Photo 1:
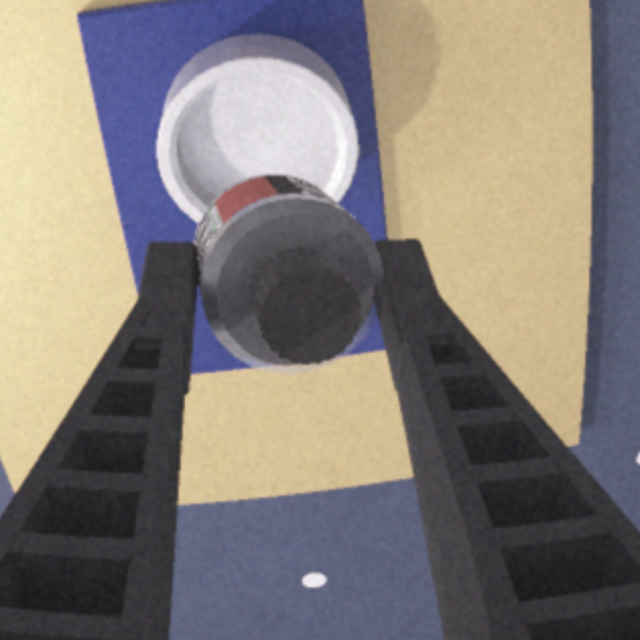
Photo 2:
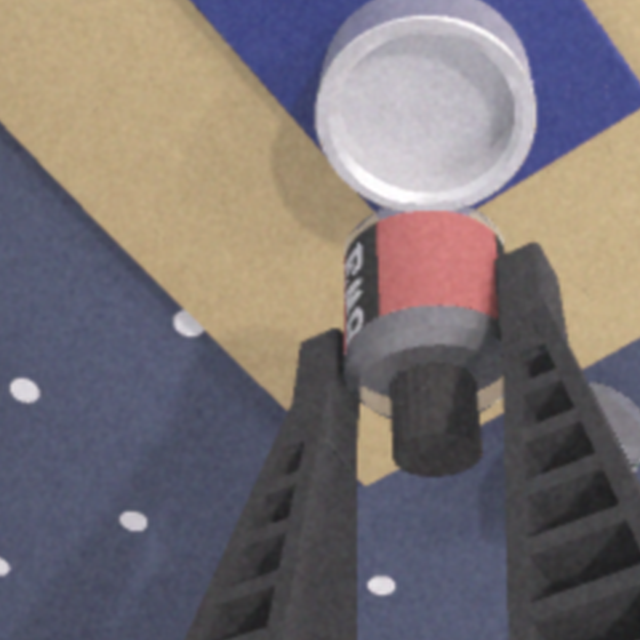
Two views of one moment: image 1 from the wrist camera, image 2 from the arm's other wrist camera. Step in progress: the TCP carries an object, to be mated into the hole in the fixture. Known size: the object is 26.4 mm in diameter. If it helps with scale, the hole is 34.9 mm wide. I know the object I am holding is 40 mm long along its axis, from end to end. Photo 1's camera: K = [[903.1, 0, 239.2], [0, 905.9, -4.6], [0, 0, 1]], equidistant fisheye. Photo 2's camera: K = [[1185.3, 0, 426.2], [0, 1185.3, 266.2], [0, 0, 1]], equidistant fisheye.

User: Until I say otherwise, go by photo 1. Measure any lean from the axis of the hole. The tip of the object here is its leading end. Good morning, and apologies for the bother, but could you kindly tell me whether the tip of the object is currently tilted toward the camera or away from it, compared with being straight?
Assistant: Away
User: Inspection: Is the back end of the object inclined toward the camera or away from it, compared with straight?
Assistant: The back end is inclined 17° toward the camera.
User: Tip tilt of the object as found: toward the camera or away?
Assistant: As found, the tip is tilted 17° away from the camera.
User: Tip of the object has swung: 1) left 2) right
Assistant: 1
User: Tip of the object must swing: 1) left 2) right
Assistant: 2
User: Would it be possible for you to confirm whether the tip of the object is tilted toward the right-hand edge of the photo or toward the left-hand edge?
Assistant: It is tilted toward the left-hand edge.
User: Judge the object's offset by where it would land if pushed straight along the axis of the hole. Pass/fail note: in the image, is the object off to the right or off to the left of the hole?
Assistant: Off to the right
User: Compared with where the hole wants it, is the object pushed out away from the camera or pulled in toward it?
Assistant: Pulled in
